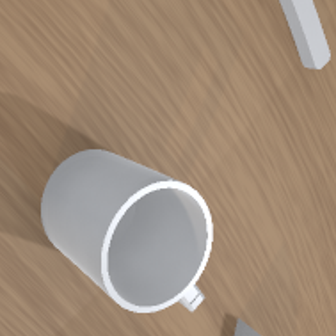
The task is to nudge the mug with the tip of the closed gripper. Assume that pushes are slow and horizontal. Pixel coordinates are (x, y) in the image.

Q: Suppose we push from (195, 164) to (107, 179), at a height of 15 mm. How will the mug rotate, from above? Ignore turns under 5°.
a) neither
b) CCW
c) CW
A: b
